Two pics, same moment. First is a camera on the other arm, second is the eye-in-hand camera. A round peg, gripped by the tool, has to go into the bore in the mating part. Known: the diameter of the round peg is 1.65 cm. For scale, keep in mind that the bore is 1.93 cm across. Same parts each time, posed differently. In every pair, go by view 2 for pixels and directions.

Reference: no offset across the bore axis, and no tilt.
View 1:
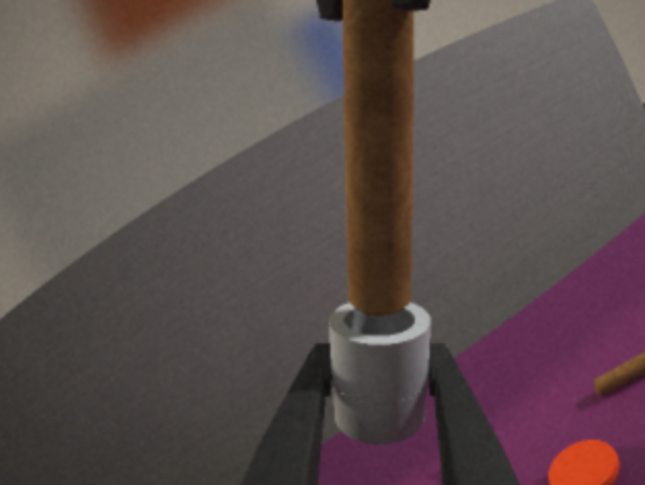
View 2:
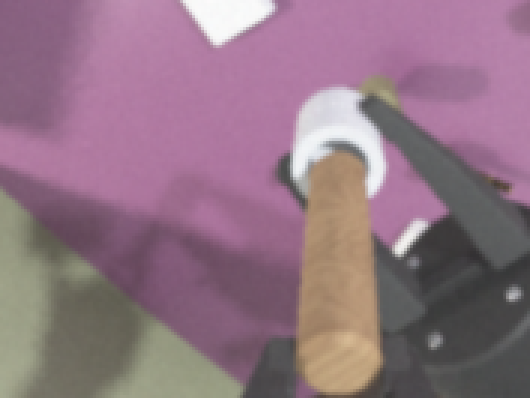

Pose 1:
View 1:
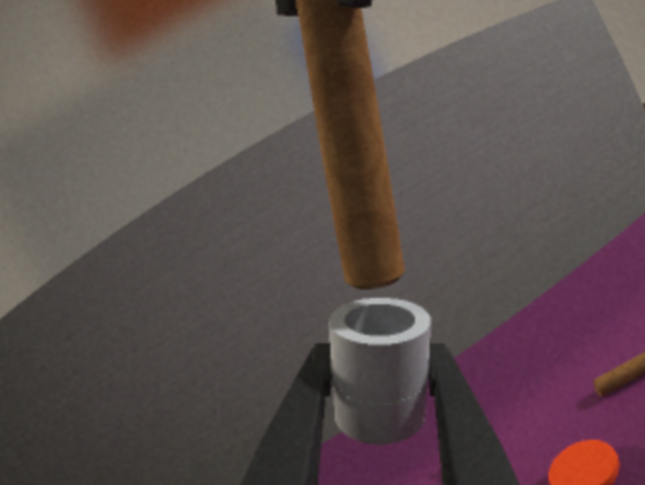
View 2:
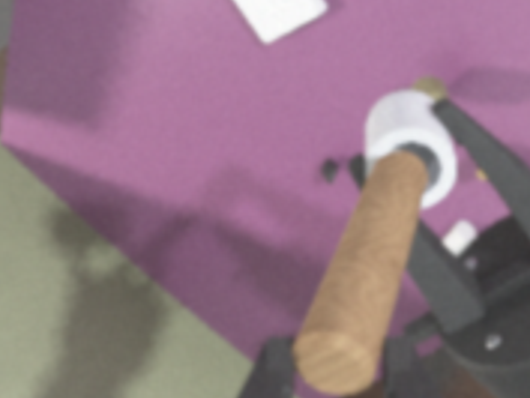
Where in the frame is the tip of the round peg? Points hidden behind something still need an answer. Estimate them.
(400, 173)

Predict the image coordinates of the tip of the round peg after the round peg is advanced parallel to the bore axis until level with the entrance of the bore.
(399, 160)

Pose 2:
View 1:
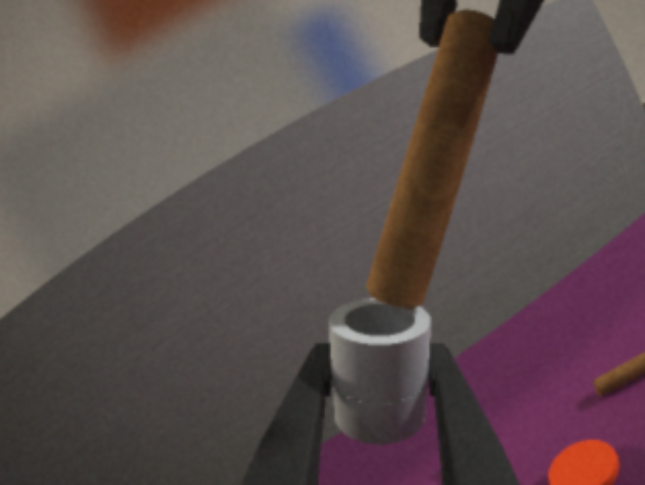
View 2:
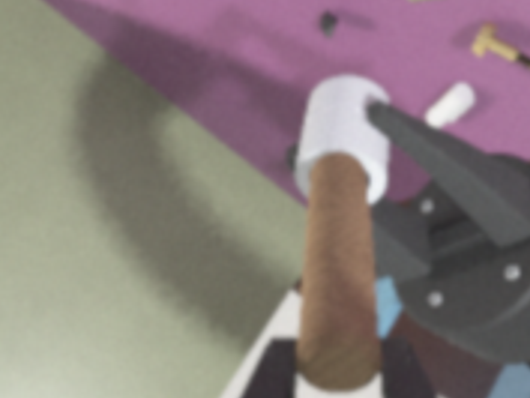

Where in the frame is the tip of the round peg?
(338, 174)

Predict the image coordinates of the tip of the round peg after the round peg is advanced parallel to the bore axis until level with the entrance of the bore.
(339, 166)
